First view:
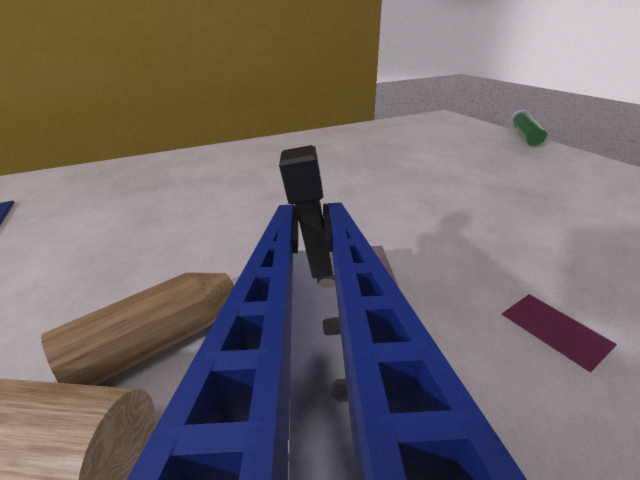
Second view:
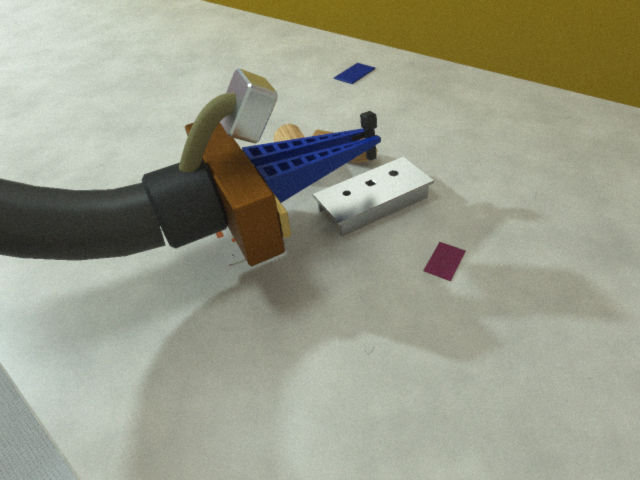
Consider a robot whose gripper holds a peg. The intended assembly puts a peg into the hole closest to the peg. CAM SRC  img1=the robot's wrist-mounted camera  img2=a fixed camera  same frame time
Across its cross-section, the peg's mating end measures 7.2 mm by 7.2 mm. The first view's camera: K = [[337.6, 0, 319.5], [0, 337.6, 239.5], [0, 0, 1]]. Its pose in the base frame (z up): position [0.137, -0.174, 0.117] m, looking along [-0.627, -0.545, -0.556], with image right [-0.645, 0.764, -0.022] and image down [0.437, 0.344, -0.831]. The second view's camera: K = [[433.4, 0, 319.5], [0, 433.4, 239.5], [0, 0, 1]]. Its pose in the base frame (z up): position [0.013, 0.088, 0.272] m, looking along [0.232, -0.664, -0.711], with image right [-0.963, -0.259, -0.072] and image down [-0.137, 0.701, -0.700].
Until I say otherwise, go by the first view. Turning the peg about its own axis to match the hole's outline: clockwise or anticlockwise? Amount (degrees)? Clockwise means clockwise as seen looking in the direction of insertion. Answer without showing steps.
anticlockwise, 2°
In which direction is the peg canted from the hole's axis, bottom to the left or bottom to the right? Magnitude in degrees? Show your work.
Bottom at (322, 270)
30 mm back along its center line: (305, 191)
If it were straight, that would be at (320, 189)
The difference has a component of 14.7 px to the left
At about 3.44 px/mm, that's 14.7 / 3.44 = 4.3 mm
Its top leans asin(4.3 / 30) = 8° that way, so its bottom points to the right
So: right, 8°
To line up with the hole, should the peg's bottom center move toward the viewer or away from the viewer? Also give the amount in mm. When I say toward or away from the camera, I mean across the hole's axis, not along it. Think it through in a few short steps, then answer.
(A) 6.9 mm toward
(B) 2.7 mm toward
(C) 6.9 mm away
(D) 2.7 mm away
The first view: bottom at (322, 270), hole at (333, 325)
The second view: bottom at (371, 158), hole at (370, 183)
Let g be the gap along the axis, d the offset away from the first view's camera, and s the offset to the right in the first view
s ≈ -4.0 mm
In the first view it looks 18.2 mm out along the axis: 0.67 g + 0.74 d + 0.02 s = 18.2
In the second view it looks 0.4 mm across the axis (right is positive): 0.87 d + 0.49 s = 0.4
Solving: g = 24.3 mm, d = 2.7 mm
So: B
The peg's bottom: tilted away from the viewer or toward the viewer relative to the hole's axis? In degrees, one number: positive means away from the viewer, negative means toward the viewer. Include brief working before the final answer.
Bottom at (322, 270)
30 mm back along its center line: (305, 191)
If it were straight, that would be at (320, 189)
The difference has a component of 0.4 px toward the viewer
At about 1.5 px/mm, that's 0.4 / 1.5 = 0.3 mm
Its top leans asin(0.3 / 30) = 1° that way, so its bottom points away from the viewer
So: 1
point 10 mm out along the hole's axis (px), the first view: (334, 306)
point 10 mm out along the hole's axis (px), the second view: (370, 174)
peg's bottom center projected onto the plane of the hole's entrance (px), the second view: (371, 179)
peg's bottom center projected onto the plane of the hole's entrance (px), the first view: (323, 320)
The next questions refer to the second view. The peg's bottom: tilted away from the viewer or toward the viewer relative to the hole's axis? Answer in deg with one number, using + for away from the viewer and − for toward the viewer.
-7
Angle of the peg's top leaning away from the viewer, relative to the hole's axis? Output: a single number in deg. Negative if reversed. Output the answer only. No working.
7
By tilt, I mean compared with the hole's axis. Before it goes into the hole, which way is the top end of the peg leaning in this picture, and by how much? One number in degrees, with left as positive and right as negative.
5°
